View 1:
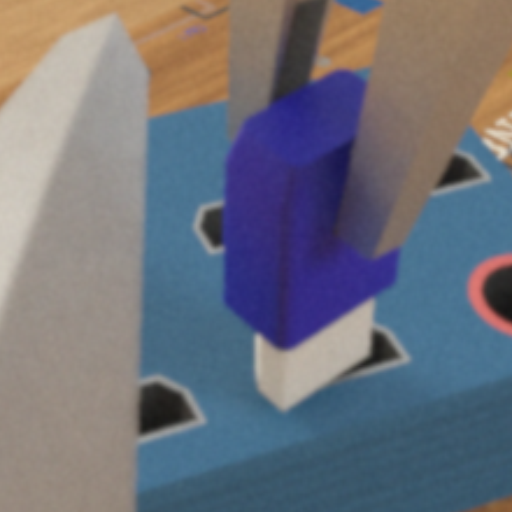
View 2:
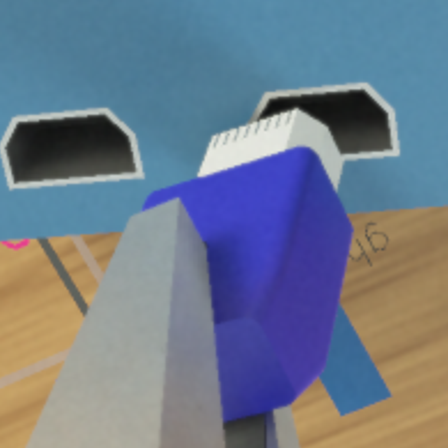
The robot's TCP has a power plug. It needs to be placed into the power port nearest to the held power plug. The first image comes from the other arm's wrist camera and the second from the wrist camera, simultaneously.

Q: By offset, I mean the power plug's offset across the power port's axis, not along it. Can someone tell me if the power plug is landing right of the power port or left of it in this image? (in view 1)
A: It's landing left of it.
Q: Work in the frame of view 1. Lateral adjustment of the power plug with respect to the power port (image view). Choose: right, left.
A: Right
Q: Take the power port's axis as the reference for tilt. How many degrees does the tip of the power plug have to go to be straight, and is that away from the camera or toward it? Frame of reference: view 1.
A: 2°, toward the camera
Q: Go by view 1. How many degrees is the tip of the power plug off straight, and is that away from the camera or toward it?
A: 2°, away from the camera
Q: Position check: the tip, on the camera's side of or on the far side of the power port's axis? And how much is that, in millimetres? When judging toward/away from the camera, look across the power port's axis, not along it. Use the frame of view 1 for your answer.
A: Camera's side, 6 mm
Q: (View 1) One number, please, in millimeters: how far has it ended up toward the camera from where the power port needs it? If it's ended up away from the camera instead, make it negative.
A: +6 mm
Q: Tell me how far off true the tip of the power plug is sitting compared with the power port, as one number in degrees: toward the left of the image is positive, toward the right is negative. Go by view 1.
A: -3°
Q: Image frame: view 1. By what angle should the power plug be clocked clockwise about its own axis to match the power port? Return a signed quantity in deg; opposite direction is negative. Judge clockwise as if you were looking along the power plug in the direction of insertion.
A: 16
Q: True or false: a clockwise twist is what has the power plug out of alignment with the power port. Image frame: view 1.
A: False
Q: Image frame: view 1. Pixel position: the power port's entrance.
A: (339, 352)
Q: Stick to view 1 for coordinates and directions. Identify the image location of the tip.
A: (305, 365)
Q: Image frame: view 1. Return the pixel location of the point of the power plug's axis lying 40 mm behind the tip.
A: (318, 167)
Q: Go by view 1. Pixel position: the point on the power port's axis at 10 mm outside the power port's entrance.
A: (346, 306)
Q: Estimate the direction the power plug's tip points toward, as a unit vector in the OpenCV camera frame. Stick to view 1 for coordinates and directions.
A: [0.01, 0.74, 0.67]
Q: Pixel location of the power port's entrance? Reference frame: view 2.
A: (321, 124)
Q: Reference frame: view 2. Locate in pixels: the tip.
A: (269, 150)
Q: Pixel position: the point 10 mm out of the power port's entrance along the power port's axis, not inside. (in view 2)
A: (316, 162)
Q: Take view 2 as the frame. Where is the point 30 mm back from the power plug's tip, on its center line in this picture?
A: (228, 278)
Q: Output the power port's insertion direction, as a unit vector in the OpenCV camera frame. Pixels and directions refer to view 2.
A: [0.16, -0.47, 0.87]
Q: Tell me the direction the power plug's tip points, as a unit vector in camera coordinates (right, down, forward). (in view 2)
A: [0.22, -0.48, 0.85]
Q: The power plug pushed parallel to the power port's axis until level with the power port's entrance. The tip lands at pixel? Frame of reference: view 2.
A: (270, 143)
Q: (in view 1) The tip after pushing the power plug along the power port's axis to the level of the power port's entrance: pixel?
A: (304, 374)
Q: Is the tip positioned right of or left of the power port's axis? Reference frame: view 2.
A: Left
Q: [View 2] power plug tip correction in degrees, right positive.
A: -4
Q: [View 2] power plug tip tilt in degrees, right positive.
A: 4
